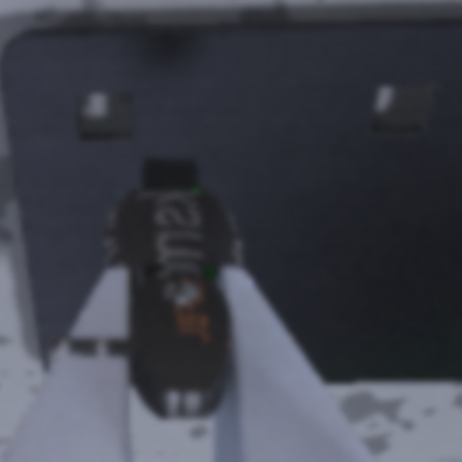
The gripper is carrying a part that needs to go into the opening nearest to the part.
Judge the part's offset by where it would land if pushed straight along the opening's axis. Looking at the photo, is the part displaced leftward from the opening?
No
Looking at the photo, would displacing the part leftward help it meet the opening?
Yes
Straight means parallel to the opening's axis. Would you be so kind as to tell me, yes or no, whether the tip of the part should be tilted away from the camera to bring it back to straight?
No
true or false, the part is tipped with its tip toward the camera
false
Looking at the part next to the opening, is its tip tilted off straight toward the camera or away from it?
Its tip is tilted off away from the camera.
